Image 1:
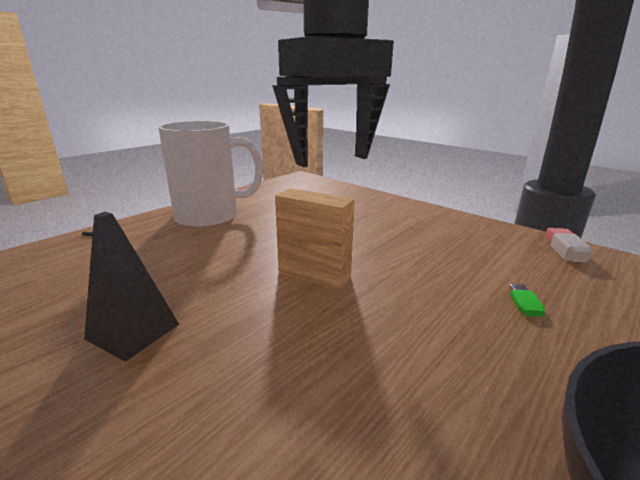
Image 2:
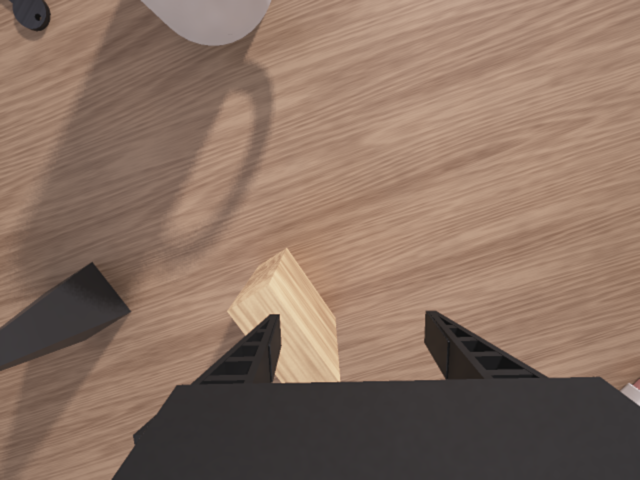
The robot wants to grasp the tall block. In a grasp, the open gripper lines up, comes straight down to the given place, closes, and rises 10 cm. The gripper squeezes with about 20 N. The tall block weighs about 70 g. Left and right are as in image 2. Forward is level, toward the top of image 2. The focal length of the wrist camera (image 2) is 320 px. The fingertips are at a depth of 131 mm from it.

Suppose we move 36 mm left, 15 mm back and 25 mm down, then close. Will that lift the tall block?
Yes.

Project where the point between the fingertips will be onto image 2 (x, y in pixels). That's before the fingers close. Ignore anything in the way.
(275, 332)

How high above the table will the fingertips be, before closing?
73 mm
